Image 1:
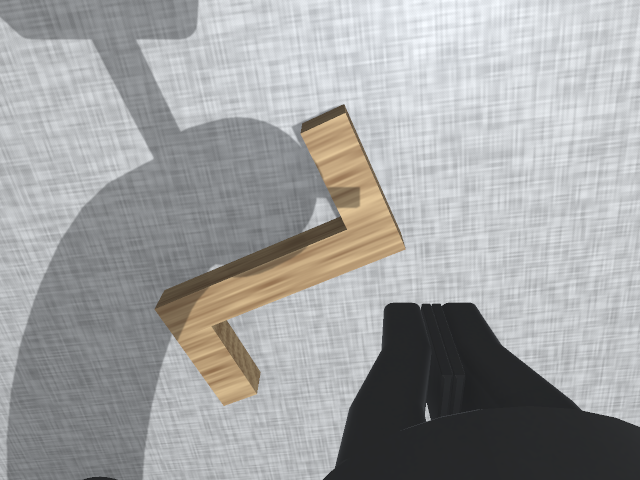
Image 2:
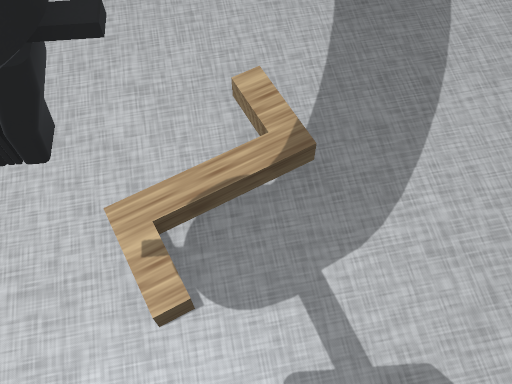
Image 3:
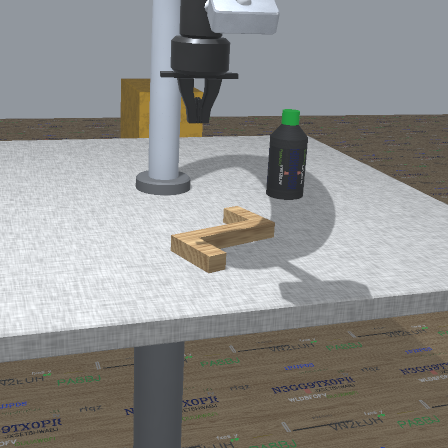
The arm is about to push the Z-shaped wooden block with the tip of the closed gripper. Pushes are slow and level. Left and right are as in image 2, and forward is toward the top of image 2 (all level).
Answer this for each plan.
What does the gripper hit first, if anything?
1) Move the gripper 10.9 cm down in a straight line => Nothing
